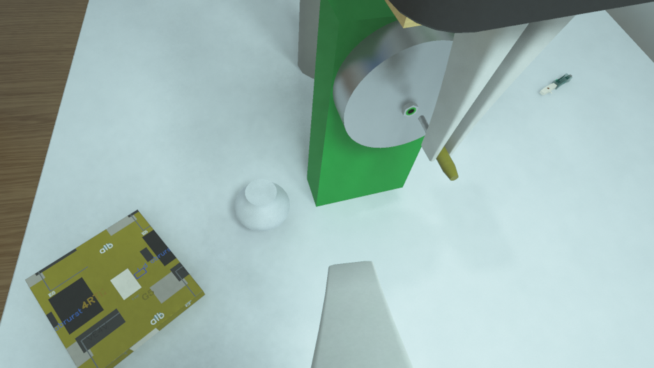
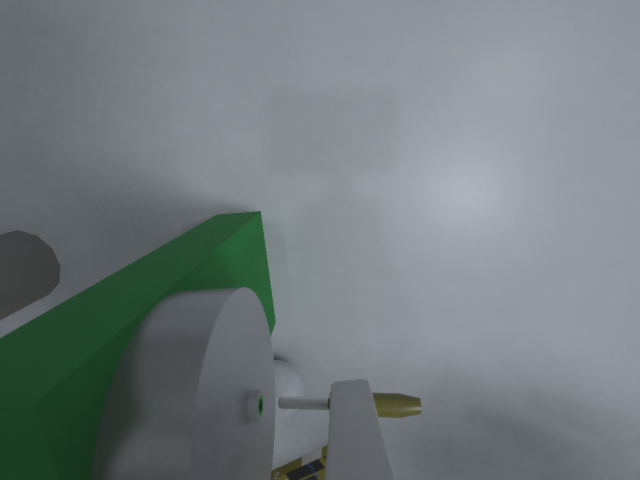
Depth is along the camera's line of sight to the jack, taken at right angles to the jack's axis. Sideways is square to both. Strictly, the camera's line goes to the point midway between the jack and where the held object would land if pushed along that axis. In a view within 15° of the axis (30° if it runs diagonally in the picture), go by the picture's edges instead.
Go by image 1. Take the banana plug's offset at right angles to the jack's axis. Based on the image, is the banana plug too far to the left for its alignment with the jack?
No

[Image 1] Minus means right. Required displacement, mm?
3.5 mm

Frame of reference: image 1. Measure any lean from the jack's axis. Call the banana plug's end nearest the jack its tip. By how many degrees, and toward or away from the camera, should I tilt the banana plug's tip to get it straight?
3 degrees, toward the camera.

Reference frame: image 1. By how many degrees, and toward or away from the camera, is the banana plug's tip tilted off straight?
3 degrees, away from the camera.

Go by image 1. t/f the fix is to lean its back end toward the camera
false
